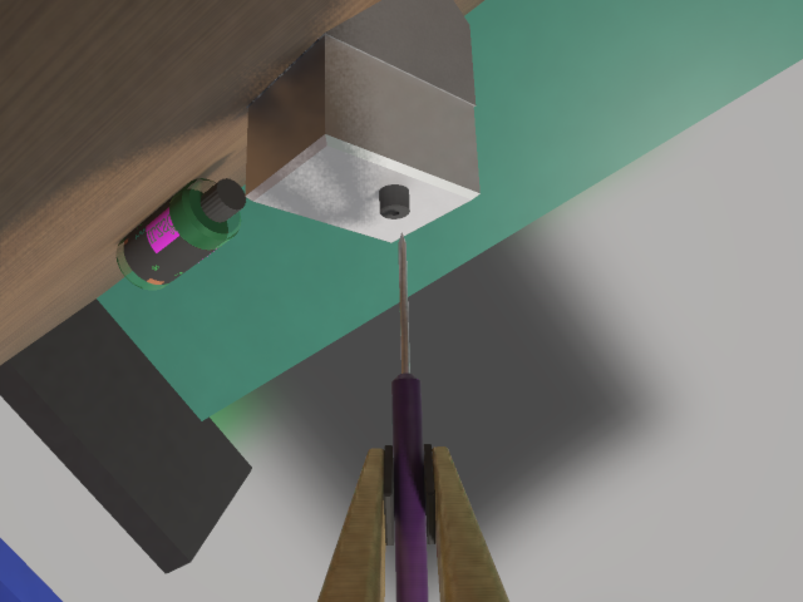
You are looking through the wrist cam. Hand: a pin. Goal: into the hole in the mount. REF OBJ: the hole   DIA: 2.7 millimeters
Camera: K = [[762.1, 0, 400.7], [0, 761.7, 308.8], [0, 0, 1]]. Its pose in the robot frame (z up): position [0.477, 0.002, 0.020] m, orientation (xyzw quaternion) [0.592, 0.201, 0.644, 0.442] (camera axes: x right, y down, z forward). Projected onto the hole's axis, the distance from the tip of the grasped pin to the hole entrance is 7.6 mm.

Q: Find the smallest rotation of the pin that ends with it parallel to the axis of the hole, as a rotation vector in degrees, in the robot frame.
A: [0, 2, 1]
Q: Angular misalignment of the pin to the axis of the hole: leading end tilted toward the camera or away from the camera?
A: Away
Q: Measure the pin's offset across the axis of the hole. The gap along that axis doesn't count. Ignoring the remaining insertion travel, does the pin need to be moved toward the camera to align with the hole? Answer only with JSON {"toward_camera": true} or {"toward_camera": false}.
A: {"toward_camera": false}
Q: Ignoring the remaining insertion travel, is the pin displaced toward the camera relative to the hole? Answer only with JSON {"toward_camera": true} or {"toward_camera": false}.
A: {"toward_camera": true}
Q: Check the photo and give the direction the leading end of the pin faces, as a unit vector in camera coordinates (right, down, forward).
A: [-0.03, -0.93, 0.36]
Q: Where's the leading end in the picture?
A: x=401, y=232
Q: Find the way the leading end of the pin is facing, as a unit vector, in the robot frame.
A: [0.65, 0.38, -0.66]
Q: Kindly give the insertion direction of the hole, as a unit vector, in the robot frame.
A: [0.61, 0.39, -0.69]
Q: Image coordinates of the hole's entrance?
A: x=394, y=213
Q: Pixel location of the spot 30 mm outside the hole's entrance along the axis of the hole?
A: x=398, y=319
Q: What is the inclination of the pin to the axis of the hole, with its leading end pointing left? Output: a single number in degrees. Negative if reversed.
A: 0
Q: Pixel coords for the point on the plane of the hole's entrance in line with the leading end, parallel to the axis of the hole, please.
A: x=400, y=206
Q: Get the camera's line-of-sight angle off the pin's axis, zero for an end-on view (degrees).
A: 63°
